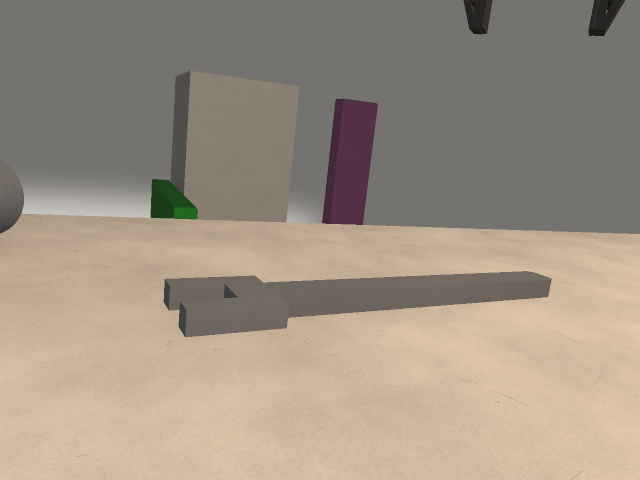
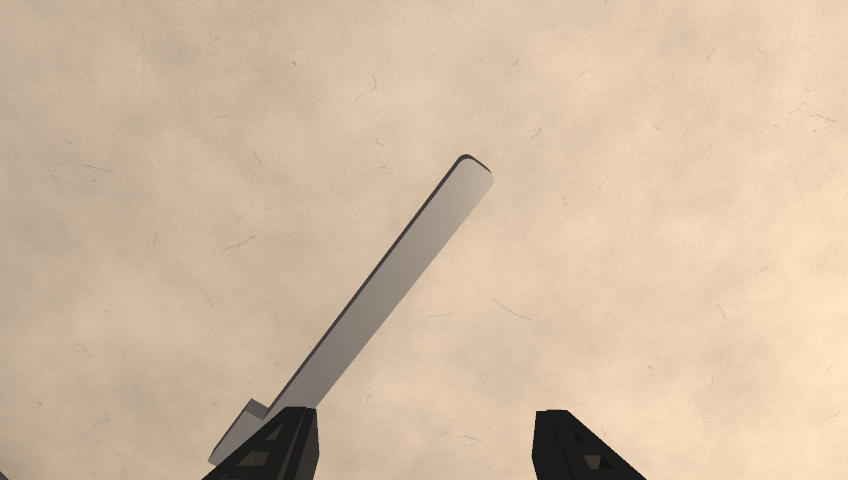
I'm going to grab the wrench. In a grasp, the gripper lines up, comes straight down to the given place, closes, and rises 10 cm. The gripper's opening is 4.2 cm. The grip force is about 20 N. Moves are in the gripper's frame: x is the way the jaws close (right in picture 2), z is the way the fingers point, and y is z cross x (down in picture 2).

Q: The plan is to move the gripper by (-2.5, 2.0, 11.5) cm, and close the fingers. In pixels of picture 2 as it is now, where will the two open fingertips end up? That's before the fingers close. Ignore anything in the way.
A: (312, 281) and (414, 282)

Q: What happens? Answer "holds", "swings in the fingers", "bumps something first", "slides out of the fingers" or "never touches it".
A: bumps something first

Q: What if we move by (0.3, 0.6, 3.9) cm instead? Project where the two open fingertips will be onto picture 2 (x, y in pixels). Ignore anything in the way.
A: (360, 351) and (515, 353)

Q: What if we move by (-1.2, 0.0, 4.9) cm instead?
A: (309, 311) and (457, 313)

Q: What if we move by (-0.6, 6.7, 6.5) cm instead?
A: (346, 460) and (464, 461)

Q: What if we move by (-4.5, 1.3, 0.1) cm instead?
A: (102, 475) and (307, 477)
